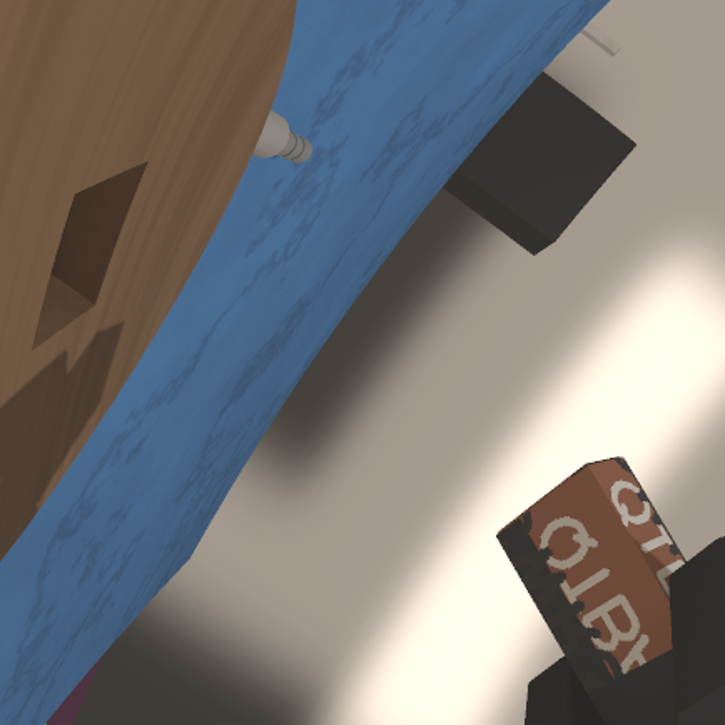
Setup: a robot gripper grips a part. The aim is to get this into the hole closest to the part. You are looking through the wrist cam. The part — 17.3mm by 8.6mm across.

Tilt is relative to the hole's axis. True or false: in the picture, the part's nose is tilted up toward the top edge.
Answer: True

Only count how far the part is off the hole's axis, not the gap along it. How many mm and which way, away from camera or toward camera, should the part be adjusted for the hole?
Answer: 9.4 mm toward the camera.

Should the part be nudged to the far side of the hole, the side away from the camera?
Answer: No

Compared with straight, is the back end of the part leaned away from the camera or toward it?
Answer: Toward the camera

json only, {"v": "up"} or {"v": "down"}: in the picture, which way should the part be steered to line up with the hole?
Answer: {"v": "down"}
